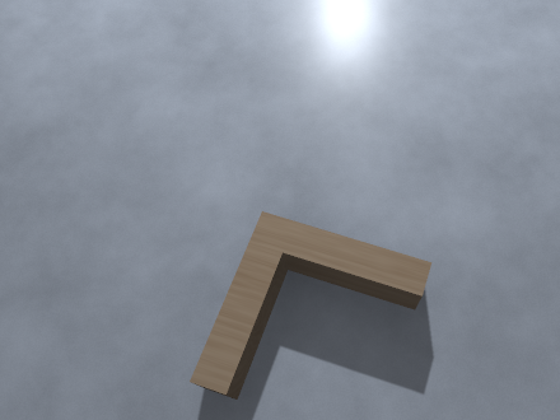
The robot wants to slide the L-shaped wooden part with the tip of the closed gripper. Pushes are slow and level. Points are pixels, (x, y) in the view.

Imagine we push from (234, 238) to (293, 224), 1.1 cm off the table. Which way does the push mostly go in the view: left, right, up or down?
right

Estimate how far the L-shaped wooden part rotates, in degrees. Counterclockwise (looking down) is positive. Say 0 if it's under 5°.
-17
